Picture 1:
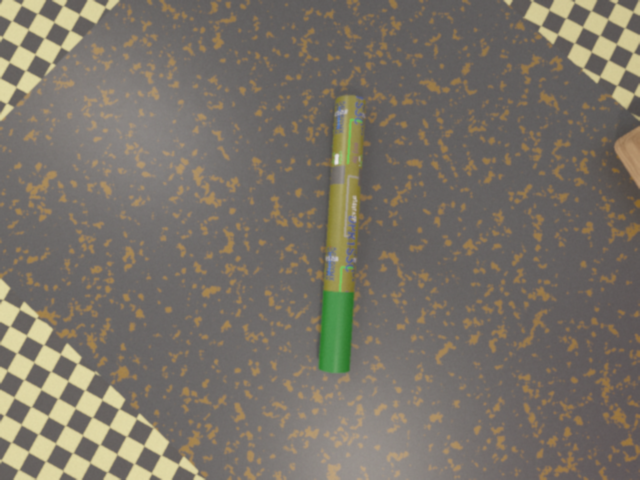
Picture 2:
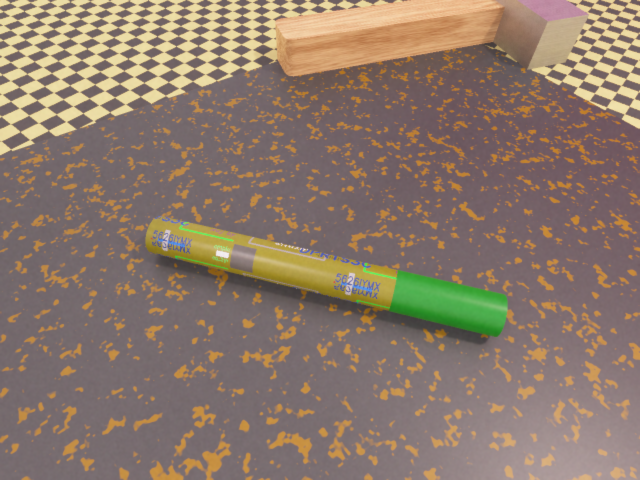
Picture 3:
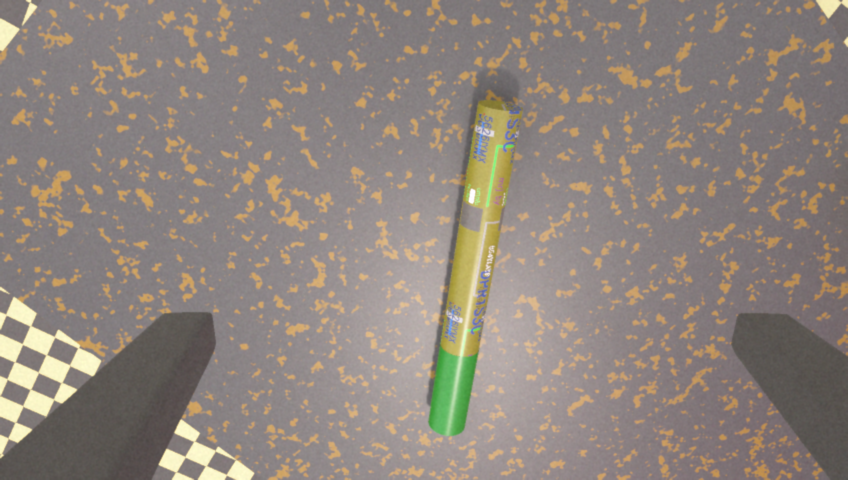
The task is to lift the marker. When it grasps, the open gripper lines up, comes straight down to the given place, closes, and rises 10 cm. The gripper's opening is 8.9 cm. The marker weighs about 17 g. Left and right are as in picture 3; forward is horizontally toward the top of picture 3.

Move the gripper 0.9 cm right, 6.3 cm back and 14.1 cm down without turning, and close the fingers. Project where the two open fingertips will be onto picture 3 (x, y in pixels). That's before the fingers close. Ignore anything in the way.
(355, 281) and (577, 282)

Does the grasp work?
Yes

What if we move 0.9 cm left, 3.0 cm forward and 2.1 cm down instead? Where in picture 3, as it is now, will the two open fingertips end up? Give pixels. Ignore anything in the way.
(176, 124) and (667, 127)

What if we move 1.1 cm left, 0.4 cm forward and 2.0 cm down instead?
(182, 259) and (637, 260)

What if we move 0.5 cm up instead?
(205, 346) and (747, 346)
